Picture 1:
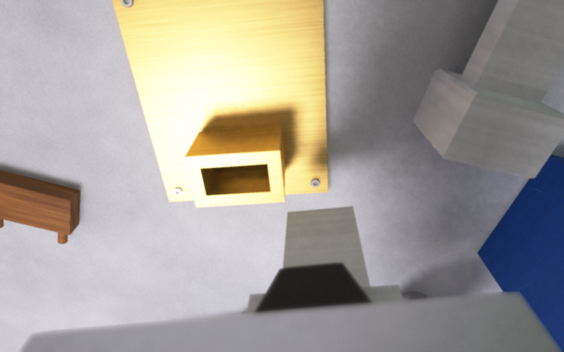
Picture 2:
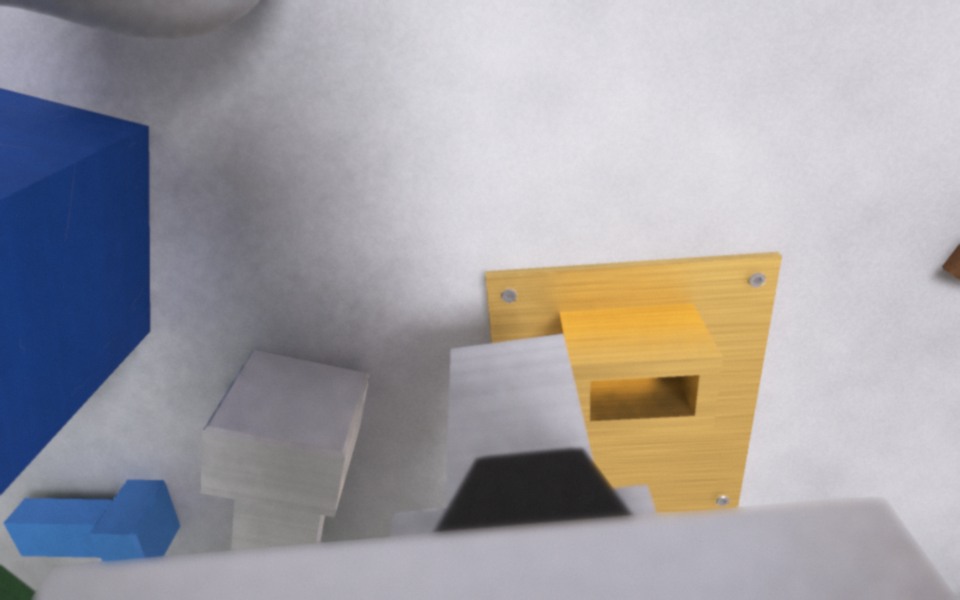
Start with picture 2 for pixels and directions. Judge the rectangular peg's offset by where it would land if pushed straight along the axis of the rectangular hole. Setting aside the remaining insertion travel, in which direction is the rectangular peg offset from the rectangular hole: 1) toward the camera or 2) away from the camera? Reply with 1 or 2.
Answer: 1
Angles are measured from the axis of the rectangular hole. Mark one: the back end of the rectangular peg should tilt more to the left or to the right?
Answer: left
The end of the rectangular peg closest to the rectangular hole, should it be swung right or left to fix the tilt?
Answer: It should be swung right.
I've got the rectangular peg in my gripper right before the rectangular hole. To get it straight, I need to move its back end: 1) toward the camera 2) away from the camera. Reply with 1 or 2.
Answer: 1
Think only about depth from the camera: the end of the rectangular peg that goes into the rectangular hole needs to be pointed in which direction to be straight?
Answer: Away from the camera
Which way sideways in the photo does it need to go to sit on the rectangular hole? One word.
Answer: right
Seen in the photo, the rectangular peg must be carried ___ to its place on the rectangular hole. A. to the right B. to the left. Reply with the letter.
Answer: A
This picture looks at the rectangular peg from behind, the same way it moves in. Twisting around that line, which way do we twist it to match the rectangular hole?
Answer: Clockwise.
